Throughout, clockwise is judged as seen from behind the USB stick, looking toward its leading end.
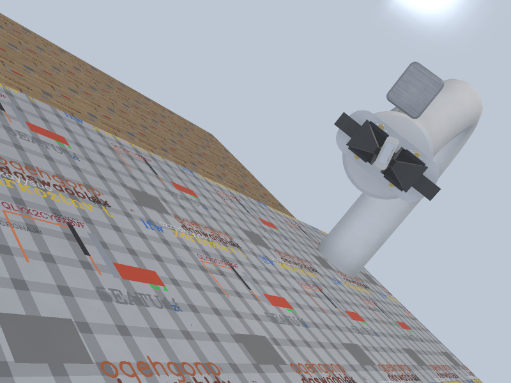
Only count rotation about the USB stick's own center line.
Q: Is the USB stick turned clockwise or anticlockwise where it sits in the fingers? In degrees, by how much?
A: clockwise, 14°

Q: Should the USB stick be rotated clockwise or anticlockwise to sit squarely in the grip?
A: anticlockwise
